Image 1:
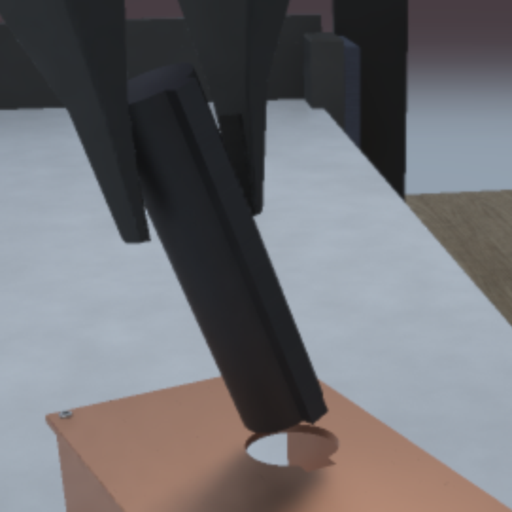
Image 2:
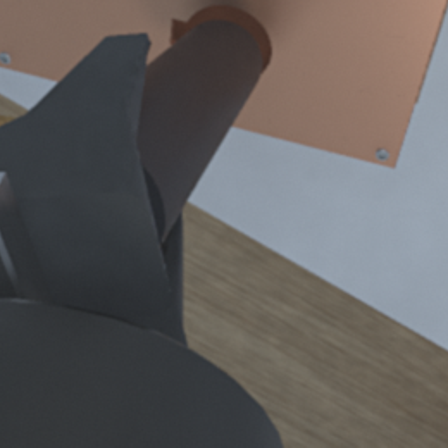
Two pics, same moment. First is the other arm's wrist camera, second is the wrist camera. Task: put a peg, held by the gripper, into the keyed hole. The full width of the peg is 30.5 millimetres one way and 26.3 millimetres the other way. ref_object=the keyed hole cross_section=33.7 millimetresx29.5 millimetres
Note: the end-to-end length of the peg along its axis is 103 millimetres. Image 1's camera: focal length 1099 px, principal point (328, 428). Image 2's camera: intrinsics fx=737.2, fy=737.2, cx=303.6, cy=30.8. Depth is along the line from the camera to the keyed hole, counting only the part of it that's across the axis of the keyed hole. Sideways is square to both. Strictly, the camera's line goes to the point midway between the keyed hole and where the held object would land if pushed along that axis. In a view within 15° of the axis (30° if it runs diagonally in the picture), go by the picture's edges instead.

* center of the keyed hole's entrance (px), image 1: (292, 444)
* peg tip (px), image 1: (282, 406)
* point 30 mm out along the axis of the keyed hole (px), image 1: (289, 353)
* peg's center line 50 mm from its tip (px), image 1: (222, 264)
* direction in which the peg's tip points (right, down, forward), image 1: [0.32, 0.79, 0.53]
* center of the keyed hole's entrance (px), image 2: (227, 45)
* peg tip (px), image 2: (219, 62)
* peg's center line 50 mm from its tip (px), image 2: (174, 113)
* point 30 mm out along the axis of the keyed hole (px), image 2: (198, 100)
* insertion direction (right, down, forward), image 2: [0.19, -0.51, 0.84]
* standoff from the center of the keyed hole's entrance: 0.0128 m
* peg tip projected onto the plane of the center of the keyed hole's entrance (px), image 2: (231, 40)
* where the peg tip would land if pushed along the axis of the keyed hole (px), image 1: (284, 444)
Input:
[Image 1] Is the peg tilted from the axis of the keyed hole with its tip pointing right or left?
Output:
right
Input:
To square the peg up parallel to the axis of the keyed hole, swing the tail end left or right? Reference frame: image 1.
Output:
right
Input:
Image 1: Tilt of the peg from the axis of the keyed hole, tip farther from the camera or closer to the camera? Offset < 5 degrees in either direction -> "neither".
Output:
farther
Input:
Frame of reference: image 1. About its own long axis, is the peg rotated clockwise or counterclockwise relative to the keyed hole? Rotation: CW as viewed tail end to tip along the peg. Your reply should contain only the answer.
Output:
counterclockwise
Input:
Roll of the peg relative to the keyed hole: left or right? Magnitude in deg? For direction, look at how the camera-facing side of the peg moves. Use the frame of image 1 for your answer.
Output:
right, 15 degrees
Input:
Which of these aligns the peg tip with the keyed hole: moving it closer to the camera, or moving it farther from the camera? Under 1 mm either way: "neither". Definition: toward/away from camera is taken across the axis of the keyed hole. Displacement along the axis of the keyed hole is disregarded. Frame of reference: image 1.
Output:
neither
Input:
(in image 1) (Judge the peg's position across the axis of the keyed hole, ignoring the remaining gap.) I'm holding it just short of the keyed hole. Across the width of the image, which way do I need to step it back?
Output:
To the right.
